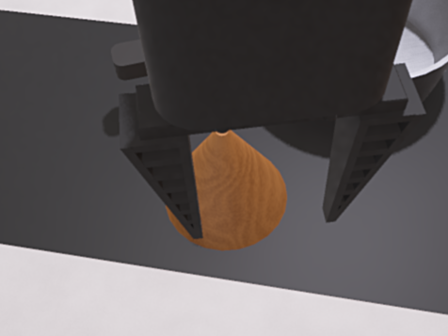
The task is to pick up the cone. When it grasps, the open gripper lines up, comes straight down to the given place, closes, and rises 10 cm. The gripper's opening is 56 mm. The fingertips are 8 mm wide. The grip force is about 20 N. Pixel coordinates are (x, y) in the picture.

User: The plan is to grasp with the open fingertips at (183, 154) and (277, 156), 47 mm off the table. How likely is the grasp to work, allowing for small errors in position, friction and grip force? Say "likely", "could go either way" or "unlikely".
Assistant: could go either way
